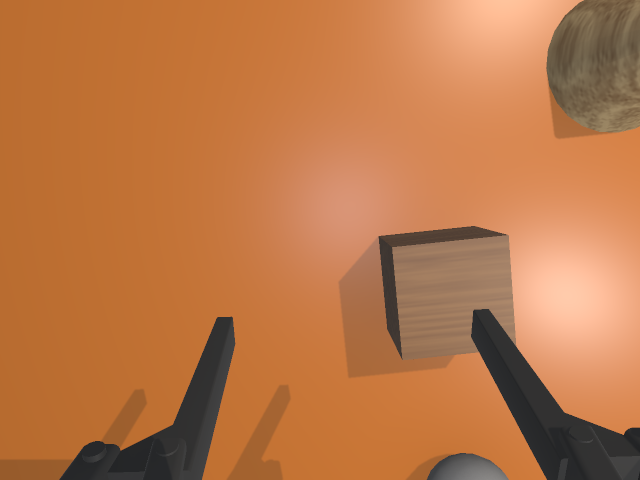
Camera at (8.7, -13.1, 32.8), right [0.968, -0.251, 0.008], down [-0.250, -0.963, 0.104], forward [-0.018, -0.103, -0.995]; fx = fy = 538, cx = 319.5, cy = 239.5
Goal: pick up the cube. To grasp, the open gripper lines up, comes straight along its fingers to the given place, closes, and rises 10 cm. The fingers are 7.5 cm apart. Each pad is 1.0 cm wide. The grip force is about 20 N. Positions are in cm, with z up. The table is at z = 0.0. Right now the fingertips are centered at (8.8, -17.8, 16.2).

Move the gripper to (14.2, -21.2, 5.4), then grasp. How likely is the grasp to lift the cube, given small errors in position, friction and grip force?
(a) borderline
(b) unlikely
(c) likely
c

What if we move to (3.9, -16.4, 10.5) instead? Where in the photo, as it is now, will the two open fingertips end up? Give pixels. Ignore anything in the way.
(133, 292) and (311, 286)

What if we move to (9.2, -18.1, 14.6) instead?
(255, 325) and (472, 318)

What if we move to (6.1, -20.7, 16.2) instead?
(179, 437) and (412, 430)

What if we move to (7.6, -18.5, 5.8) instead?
(247, 294) and (394, 289)

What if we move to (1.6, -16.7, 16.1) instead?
(7, 354) and (243, 347)
